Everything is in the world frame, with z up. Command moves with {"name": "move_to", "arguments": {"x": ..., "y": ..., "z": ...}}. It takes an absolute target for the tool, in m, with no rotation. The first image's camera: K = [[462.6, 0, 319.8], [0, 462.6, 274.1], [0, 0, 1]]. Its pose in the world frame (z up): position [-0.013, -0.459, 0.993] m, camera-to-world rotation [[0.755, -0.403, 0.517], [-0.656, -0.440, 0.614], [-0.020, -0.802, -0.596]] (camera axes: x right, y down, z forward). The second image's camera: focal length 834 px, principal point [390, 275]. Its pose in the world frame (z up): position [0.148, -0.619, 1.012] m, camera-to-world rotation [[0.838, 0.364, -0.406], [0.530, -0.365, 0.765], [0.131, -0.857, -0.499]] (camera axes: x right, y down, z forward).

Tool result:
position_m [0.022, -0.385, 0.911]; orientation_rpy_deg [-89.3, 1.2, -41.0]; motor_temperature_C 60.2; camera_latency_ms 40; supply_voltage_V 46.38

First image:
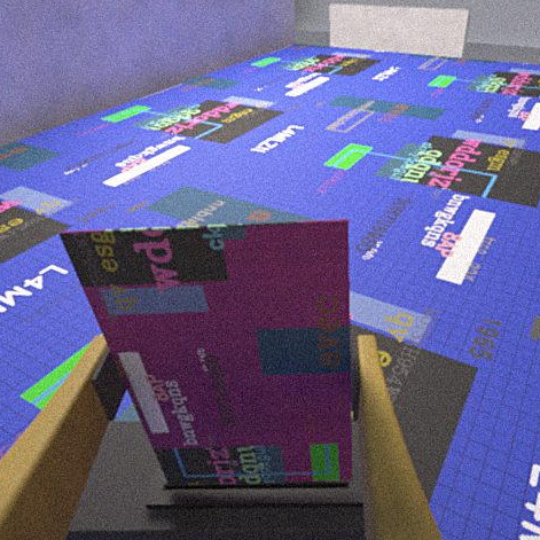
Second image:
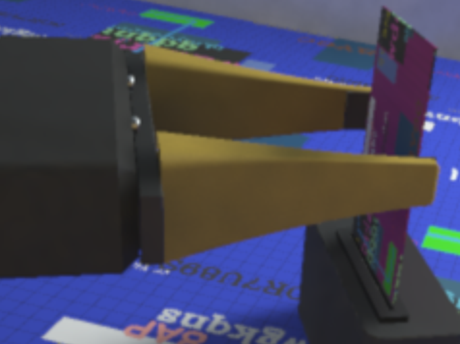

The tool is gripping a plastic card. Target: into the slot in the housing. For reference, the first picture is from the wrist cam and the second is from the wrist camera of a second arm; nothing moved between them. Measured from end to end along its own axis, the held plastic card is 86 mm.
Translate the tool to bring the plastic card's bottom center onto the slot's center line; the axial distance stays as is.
{"name": "move_to", "arguments": {"x": 0.021, "y": -0.384, "z": 0.911}}

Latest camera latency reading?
40 ms

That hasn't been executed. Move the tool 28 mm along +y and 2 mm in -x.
{"name": "move_to", "arguments": {"x": 0.020, "y": -0.357, "z": 0.911}}
